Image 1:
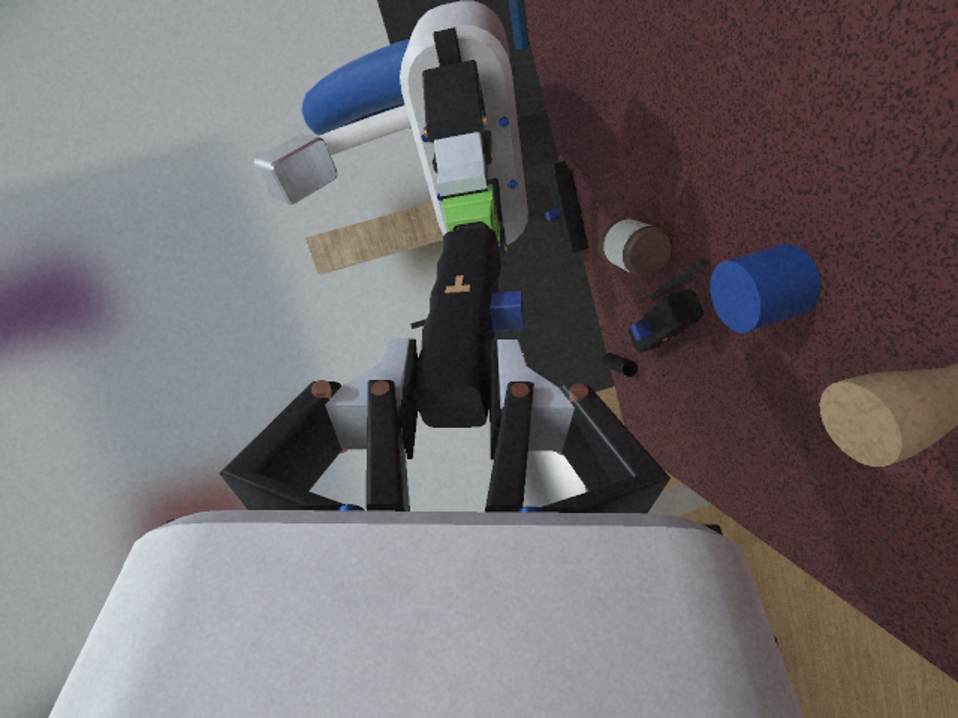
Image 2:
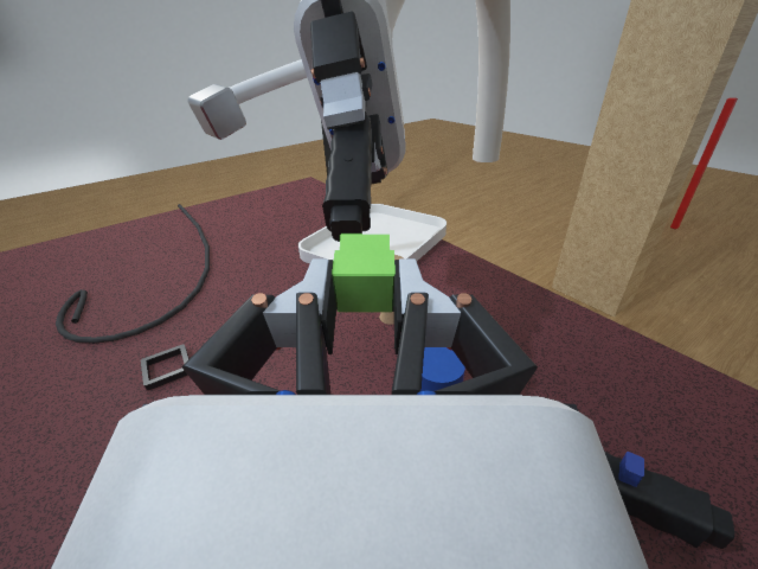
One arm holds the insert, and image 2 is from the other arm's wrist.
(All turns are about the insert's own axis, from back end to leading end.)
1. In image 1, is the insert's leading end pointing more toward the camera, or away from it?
Away
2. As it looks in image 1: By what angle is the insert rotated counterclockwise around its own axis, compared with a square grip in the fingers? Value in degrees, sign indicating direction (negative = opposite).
10
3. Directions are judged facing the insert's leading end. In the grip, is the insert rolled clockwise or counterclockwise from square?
Clockwise
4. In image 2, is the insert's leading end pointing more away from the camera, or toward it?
Toward
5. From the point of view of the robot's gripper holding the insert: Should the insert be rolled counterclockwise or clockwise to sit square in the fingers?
Clockwise
